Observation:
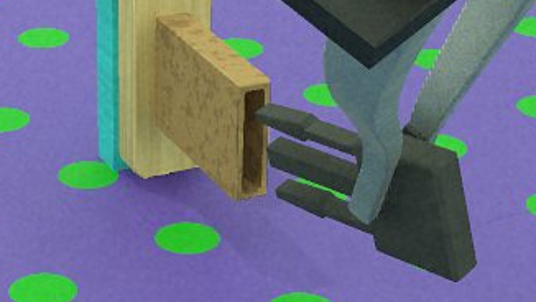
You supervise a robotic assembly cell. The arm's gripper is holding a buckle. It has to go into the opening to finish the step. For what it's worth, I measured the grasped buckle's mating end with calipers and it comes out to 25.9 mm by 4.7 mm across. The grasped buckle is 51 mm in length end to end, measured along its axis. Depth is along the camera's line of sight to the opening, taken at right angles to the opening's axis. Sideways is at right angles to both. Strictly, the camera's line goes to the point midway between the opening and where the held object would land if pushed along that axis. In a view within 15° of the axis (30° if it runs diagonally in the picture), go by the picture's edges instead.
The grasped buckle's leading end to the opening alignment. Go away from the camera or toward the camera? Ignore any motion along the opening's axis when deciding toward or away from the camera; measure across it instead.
Away
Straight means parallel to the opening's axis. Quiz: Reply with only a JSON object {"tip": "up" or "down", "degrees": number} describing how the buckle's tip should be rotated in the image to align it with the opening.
{"tip": "up", "degrees": 15.8}
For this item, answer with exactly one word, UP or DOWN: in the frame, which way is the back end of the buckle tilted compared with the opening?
UP
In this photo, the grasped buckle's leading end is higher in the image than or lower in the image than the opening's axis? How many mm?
Higher, 1.6 mm
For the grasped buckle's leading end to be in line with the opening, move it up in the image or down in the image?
Down
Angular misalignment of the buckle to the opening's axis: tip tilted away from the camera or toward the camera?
Toward
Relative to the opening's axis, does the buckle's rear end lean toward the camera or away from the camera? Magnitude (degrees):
Away, 10.1°
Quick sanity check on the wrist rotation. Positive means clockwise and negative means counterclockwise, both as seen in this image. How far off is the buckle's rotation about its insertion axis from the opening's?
-16.5°
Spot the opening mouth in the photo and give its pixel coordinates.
x=253, y=142
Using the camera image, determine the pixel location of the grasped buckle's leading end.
x=273, y=150
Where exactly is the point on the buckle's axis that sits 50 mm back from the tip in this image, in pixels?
x=454, y=217
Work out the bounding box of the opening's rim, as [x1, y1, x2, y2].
[241, 88, 265, 194]
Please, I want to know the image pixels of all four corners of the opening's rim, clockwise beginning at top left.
x=244, y=92, x=265, y=88, x=261, y=190, x=241, y=194
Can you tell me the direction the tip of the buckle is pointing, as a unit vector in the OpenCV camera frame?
[-0.65, -0.30, 0.70]
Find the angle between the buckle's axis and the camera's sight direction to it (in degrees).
49.9°
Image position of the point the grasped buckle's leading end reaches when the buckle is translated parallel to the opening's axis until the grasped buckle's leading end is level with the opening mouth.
x=233, y=115
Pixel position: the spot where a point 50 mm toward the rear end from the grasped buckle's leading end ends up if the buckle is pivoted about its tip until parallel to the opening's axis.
x=391, y=254
